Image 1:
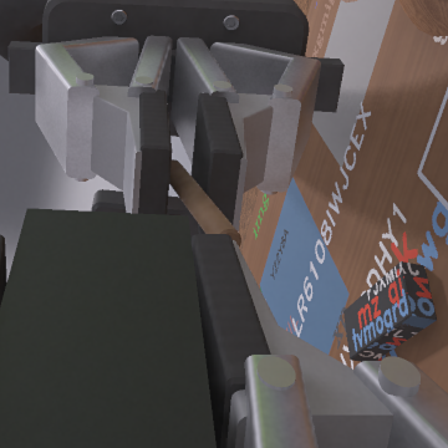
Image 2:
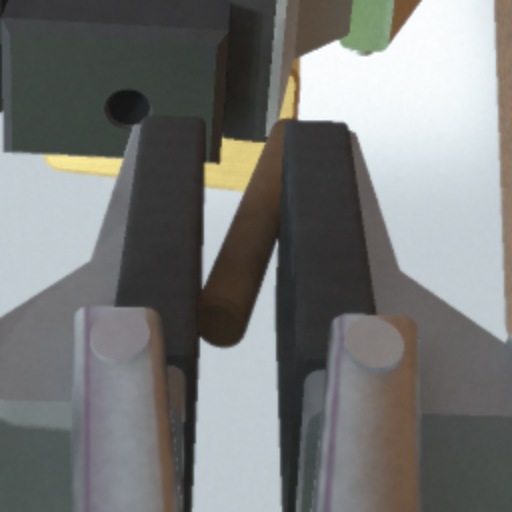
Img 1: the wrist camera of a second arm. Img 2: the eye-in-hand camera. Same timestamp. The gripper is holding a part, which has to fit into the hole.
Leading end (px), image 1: [229, 243]
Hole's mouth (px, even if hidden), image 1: [118, 248]
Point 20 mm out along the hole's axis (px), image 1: [121, 187]
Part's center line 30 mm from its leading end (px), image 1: [180, 179]
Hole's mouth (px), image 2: [128, 109]
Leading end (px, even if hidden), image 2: [291, 135]
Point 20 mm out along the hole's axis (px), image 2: [110, 224]
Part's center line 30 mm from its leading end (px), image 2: [235, 280]
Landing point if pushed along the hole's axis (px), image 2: [289, 117]
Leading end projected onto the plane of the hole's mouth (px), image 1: [232, 255]

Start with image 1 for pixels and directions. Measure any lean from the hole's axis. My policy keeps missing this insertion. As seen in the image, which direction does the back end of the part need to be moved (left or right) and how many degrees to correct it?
Right, 15 degrees

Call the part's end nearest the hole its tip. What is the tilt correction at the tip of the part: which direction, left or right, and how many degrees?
Left, 15°

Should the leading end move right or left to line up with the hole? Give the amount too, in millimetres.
Left, 20.5 mm

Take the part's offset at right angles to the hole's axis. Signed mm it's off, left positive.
-20.5 mm

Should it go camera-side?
Yes.

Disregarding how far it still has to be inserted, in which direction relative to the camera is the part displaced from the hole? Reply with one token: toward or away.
away

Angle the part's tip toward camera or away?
away
